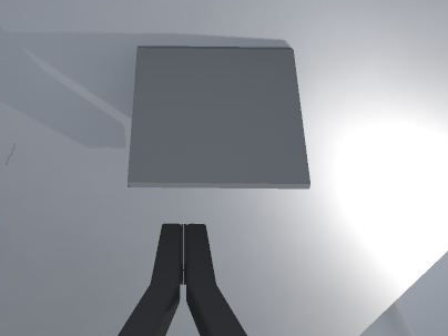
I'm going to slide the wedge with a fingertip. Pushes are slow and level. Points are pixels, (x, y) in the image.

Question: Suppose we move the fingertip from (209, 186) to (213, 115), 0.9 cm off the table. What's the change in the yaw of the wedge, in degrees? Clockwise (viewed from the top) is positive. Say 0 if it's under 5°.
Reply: 0

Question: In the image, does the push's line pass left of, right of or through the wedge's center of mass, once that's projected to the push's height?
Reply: Through it
